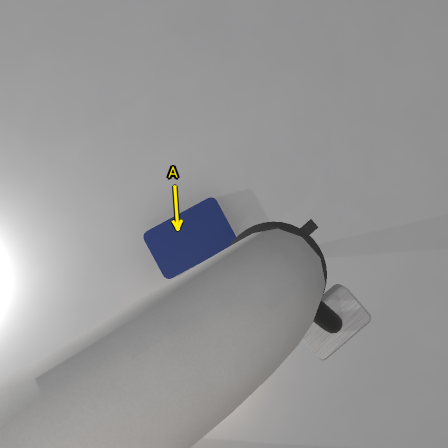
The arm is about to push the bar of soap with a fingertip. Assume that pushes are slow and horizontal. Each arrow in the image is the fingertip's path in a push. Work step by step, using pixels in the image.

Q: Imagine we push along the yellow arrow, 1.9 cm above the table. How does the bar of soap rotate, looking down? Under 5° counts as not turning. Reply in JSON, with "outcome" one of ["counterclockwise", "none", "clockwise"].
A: Center of mass: (190, 237)
Path: (174, 186) to (177, 229)
Looking along the push, its line passes 1.2 cm right of the center of mass.
Pushing on the right turns it counterclockwise.
Answer: {"outcome": "counterclockwise"}
